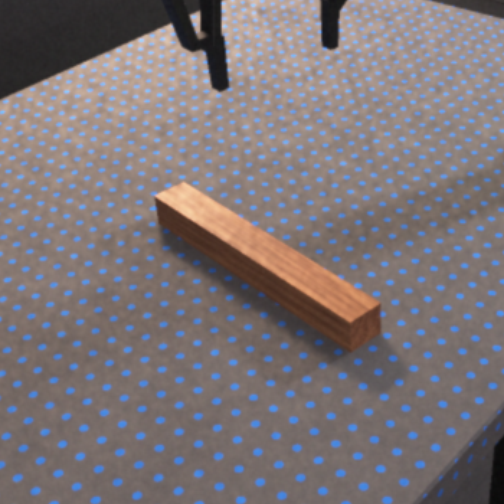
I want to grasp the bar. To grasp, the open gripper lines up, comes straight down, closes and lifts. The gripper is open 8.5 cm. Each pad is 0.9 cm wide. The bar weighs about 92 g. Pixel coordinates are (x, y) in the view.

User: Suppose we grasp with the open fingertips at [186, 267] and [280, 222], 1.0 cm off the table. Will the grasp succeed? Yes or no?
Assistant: Yes
